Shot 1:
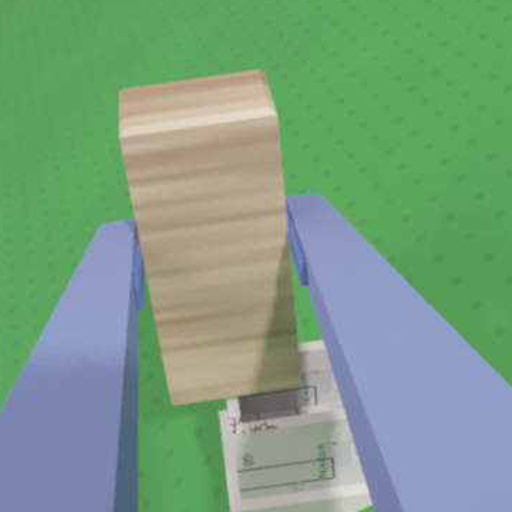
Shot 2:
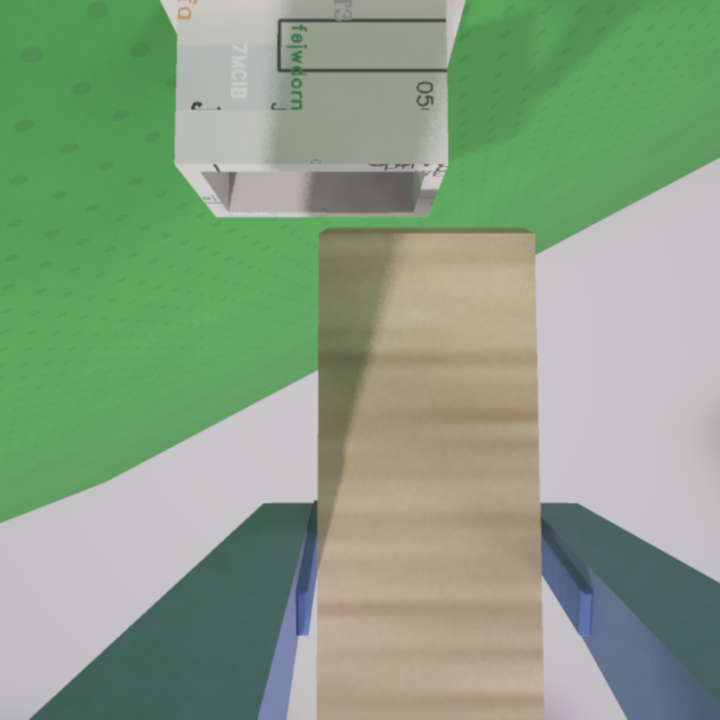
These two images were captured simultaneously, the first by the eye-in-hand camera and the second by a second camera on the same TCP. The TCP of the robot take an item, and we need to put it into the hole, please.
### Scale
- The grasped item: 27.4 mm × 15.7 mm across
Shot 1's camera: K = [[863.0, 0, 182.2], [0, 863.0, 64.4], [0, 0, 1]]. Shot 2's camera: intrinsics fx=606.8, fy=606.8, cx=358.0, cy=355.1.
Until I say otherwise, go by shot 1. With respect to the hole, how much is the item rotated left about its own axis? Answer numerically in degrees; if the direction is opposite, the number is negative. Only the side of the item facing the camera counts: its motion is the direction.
0
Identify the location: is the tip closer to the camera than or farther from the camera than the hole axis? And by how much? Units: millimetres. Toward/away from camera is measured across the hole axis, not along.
closer, 1 mm
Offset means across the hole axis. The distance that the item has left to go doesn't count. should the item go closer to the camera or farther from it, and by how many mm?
farther from the camera, 1 mm
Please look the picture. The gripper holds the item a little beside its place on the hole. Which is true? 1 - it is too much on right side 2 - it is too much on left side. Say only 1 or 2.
2
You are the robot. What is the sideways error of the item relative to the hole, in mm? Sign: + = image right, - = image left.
-14 mm
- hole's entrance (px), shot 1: (301, 382)
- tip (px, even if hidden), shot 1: (233, 370)
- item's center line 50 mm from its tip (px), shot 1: (206, 183)
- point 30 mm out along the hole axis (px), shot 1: (291, 279)
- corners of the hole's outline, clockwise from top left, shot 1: (232, 361), (356, 343), (375, 404), (241, 423)
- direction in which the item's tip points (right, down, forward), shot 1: [0.13, 0.87, 0.47]
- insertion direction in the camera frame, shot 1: [0.13, 0.87, 0.47]
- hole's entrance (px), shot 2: (317, 193)
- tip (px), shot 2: (420, 240)
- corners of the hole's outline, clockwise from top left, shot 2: (199, 171), (425, 171), (413, 212), (228, 212)
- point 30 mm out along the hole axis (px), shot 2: (316, 407)
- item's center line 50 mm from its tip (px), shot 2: (422, 608)
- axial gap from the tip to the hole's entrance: 7 mm
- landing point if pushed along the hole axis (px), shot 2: (420, 193)
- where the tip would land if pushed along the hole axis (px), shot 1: (236, 392)
